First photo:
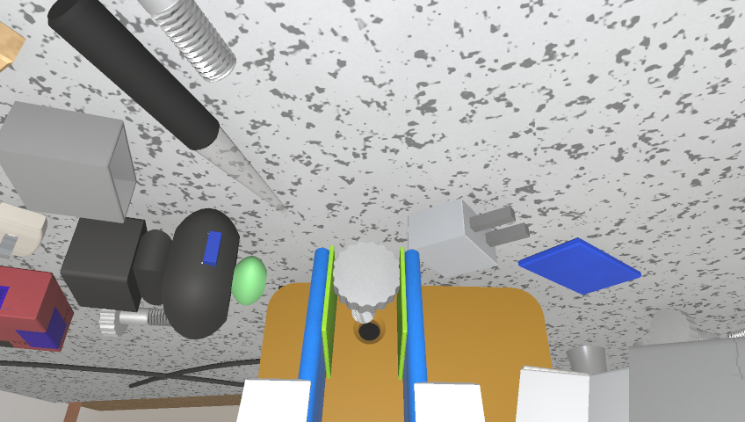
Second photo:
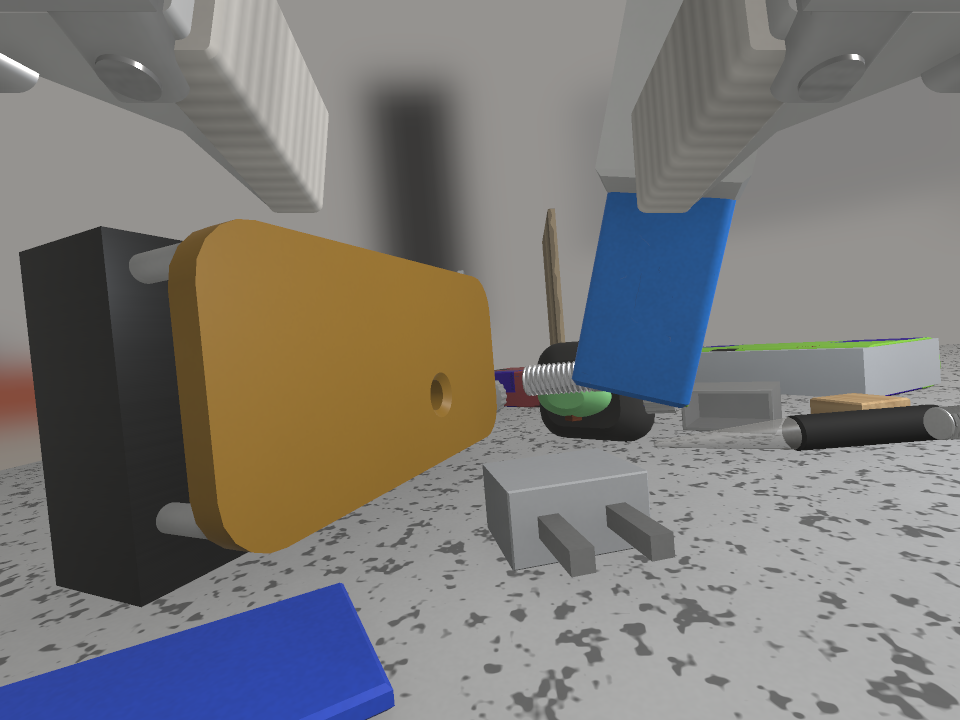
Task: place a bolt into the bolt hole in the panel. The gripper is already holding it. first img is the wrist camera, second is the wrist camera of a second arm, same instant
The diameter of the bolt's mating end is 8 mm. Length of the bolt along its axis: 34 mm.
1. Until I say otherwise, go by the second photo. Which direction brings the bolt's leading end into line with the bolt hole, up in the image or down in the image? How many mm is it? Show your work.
Leading end at (527, 380), bolt hole at (441, 394)
Gap along the axis ≈ 24.0 mm
Pushed straight in, it lands at (444, 384)
Its miss has a component of 9.9 px up in the image
Scale that way ≈ 3.64 px/mm
Offset = 9.9 / 3.64 = 2.7 mm
Answer: down, 2.7 mm

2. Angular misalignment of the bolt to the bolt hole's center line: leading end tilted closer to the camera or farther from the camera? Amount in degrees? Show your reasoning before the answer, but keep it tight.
If it were straight, the bolt would be seen about 72° from end-on
It's seen about 70° from end-on
Its back end leans 72 - 70 = 2° closer to the camera, so its leading end points farther from the camera
Answer: farther, 2 deg

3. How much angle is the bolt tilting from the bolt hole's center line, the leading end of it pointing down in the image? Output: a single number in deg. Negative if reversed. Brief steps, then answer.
Leading end at (527, 380)
10 mm back along its center line: (565, 377)
If it were straight, that would be at (565, 378)
The difference has a component of 1.1 px up in the image
At about 4.05 px/mm, that's 1.1 / 4.05 = 0.3 mm
Its back end leans asin(0.3 / 10) = 2° that way, so its leading end points down in the image
Answer: 2

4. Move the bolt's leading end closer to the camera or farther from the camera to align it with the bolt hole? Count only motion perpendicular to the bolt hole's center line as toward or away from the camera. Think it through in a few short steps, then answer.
The second photo: leading end at (527, 380), bolt hole at (441, 394)
The first photo: leading end at (363, 312), bolt hole at (369, 328)
Let g be the gap along the axis, d the offset away from the second photo's camera, and s the offset downward in the second photo
s ≈ -2.7 mm
In the second photo it looks 21.9 mm out along the axis: 0.88 g + 0.48 d + 0.01 s = 21.9
In the first photo it looks -2.2 mm across the axis (right is positive): -1.0 d + 0.09 s = -2.2
Solving: g = 23.8 mm, d = 2.0 mm
Answer: closer
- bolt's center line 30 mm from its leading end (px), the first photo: (366, 278)
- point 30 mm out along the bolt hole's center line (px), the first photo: (370, 298)
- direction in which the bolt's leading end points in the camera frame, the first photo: [-0.04, 0.49, 0.87]
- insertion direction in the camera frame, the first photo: [-0.01, 0.52, 0.86]
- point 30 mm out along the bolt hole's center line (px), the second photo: (548, 390)
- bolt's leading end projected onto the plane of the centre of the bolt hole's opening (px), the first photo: (363, 334)

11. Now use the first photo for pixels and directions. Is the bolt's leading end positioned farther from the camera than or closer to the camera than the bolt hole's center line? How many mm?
closer, 2.5 mm

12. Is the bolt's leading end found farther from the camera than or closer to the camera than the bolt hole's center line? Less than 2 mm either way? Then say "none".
closer
